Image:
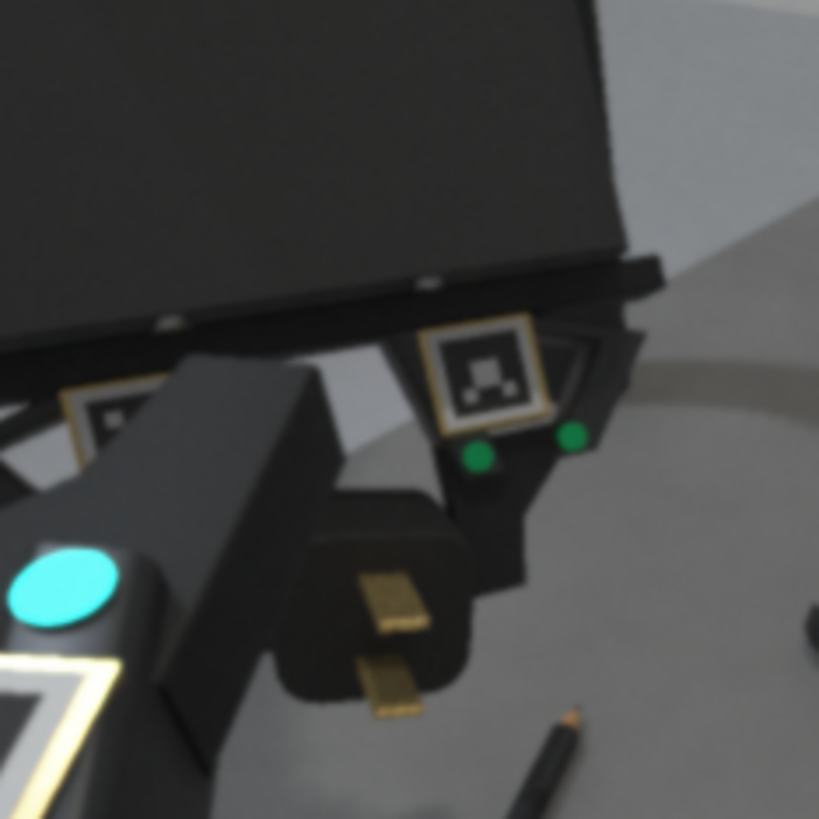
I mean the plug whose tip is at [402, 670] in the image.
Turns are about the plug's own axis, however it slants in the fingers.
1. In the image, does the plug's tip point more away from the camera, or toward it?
Toward

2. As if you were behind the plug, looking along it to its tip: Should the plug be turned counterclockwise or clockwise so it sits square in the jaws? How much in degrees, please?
Clockwise, 13 degrees

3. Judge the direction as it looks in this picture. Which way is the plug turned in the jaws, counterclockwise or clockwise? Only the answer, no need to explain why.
Clockwise
